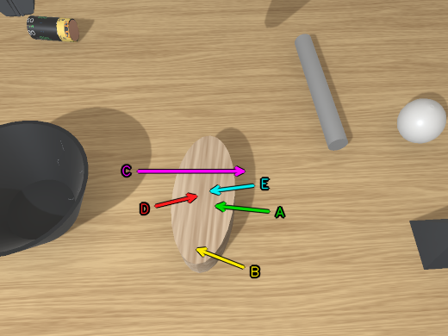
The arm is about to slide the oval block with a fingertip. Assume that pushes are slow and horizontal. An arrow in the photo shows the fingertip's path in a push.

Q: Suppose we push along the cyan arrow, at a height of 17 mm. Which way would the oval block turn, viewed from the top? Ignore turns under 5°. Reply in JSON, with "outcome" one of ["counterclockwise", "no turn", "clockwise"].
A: {"outcome": "counterclockwise"}
